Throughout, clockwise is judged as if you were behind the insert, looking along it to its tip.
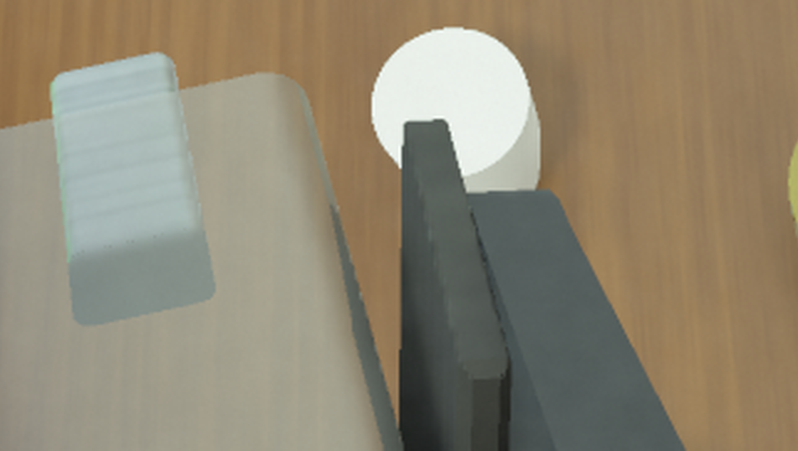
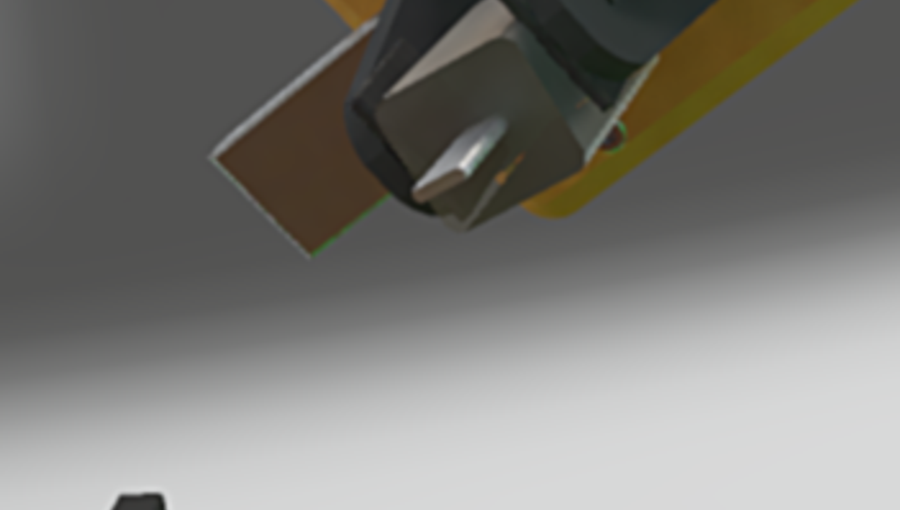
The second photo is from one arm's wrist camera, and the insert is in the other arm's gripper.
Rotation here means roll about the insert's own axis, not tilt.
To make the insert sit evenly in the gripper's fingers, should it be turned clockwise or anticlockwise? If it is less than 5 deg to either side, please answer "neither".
clockwise
